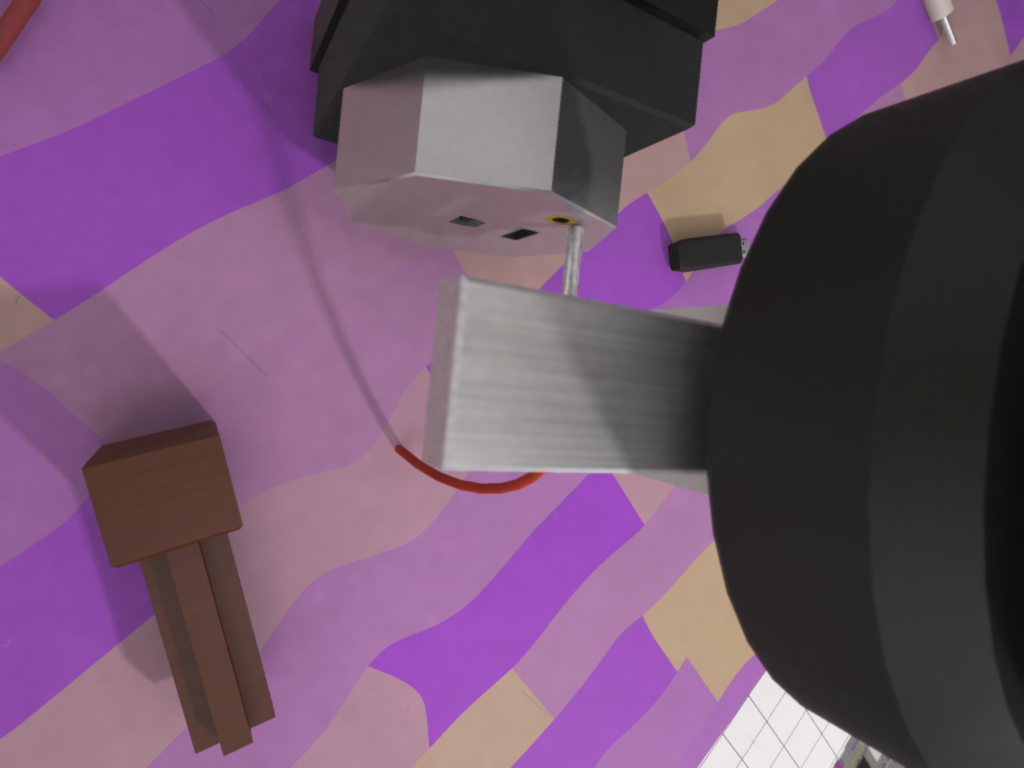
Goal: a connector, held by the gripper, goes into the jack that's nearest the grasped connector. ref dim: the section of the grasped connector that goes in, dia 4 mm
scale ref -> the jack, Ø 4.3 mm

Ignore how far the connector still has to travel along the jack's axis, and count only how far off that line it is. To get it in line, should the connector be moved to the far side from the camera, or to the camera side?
To the camera side, 3.8 mm.
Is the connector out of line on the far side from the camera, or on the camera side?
On the far side from the camera, 3.8 mm.
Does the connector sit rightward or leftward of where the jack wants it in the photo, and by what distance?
Rightward, 3.9 mm
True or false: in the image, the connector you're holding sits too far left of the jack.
False
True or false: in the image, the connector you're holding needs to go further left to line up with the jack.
True
